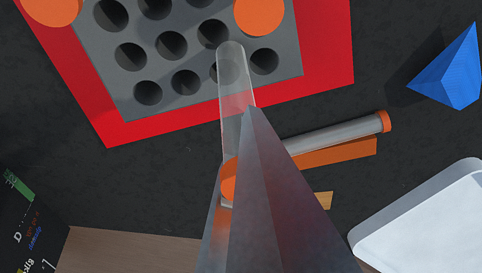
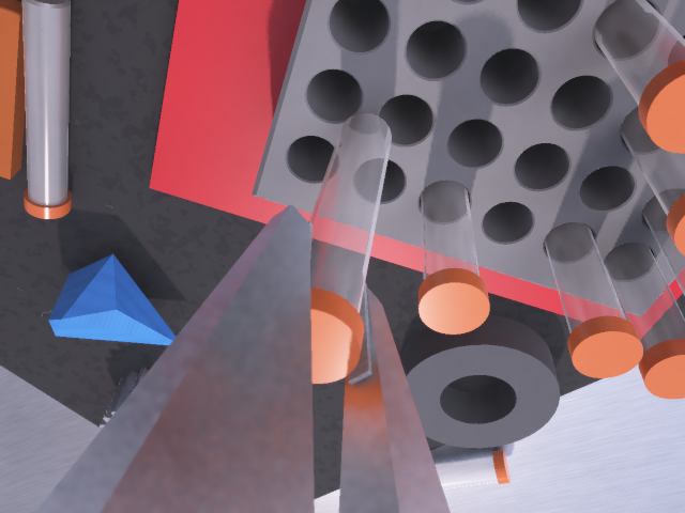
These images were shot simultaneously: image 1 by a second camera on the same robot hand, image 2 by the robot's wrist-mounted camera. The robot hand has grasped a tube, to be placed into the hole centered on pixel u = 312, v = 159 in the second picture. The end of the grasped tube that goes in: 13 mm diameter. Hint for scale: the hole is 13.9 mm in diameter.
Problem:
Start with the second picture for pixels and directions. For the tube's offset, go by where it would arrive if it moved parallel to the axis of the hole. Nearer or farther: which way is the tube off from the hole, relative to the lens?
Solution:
Nearer

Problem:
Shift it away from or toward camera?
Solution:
Away

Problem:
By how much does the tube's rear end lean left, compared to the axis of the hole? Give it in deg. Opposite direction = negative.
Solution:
4

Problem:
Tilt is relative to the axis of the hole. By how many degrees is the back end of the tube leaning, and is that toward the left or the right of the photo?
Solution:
4°, toward the left.

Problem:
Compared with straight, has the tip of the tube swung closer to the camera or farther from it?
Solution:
farther

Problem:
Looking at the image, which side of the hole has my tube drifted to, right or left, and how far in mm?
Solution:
Right, 12.6 mm

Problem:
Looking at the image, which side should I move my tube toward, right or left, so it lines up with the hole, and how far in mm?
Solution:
Left, 12.6 mm
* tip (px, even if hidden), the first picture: [230, 53]
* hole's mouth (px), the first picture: [263, 62]
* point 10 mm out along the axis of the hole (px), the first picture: [267, 71]
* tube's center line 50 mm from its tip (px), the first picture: [239, 124]
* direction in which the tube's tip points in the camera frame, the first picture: [-0.10, -0.66, 0.75]
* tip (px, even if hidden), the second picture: [366, 135]
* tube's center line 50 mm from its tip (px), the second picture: [336, 246]
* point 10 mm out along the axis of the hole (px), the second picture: [308, 179]
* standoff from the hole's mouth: 4.0 mm
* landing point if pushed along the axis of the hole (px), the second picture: [366, 128]
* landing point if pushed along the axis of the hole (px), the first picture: [229, 49]

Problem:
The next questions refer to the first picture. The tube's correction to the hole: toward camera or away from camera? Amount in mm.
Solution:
Away from camera, 10.6 mm.
